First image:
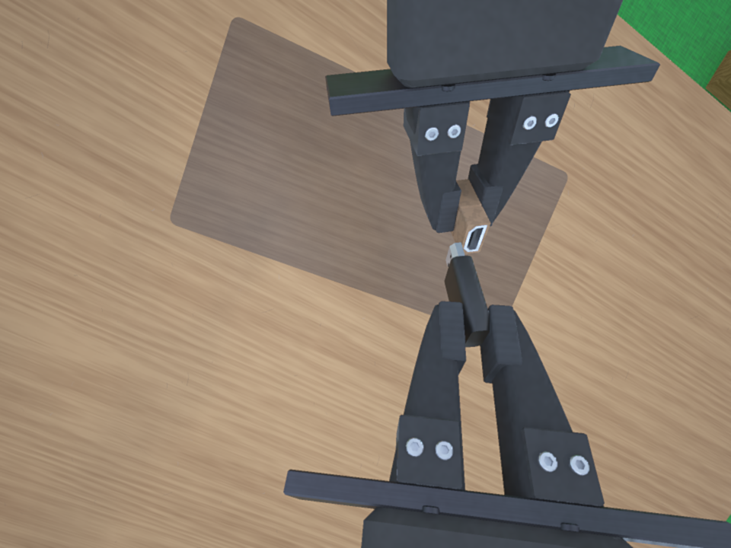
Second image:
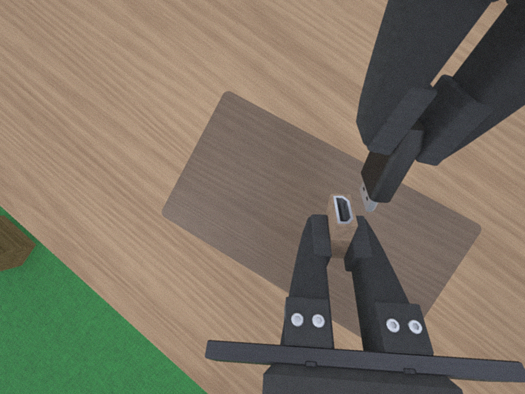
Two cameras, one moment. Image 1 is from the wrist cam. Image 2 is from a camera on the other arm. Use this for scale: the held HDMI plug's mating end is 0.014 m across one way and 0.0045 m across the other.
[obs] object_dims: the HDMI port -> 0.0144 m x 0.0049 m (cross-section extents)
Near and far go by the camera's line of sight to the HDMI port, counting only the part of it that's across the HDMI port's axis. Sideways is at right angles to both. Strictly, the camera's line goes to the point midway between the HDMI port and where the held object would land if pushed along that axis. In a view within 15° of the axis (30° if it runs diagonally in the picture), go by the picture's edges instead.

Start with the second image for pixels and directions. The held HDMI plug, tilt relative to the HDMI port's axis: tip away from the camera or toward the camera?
Toward

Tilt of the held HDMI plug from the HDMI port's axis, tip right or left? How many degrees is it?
Left, 3°

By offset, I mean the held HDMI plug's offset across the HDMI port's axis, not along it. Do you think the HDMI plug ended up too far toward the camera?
No

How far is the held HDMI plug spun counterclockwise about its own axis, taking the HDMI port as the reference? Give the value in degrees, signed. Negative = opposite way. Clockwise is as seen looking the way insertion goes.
0

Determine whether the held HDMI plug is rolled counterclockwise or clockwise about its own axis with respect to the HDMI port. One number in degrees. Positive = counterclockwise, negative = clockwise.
0
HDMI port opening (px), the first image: [474, 239]
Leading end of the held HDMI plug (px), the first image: [452, 252]
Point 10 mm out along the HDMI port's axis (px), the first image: [482, 256]
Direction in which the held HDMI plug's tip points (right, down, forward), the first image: [-0.07, -0.83, 0.56]
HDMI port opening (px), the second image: [343, 209]
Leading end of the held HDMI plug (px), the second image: [367, 200]
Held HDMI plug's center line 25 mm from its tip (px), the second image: [389, 156]
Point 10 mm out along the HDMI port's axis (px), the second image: [348, 194]
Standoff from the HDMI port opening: 0.004 m
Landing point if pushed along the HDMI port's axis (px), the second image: [365, 205]
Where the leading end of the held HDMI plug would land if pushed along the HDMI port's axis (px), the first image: [450, 246]

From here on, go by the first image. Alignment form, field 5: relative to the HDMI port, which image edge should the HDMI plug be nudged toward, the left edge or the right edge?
Right edge
